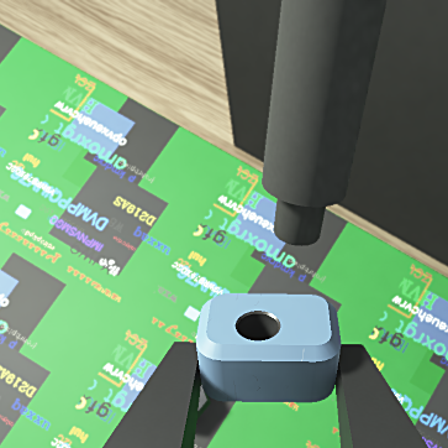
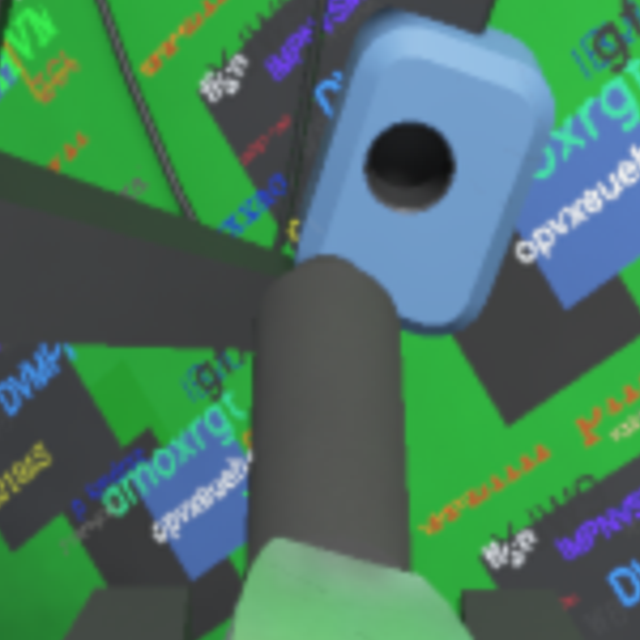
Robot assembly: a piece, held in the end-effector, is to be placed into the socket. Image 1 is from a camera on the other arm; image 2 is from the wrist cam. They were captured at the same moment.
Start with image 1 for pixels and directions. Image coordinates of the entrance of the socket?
[258, 325]

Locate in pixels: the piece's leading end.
[296, 234]

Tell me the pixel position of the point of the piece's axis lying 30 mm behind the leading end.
[331, 18]

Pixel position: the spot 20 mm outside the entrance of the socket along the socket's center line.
[257, 245]

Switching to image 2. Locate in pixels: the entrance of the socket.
[409, 168]

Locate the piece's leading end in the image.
[327, 291]

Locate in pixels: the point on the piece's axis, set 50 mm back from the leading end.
[328, 594]

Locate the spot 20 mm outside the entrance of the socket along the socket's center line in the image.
[418, 225]

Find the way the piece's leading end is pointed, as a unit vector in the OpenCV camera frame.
[-0.02, -0.63, 0.77]

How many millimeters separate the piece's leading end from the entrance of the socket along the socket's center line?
27 mm

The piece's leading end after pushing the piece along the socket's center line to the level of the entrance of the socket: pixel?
[326, 207]

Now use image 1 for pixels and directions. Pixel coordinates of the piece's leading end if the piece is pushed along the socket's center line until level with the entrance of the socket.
[289, 348]

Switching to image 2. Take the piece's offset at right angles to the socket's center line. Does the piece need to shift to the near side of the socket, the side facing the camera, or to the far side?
near

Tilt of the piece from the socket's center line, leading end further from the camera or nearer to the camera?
nearer

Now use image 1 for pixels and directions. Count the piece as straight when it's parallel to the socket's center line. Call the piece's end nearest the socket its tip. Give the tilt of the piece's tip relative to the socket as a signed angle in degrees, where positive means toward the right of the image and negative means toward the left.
-6°

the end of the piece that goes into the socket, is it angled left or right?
left
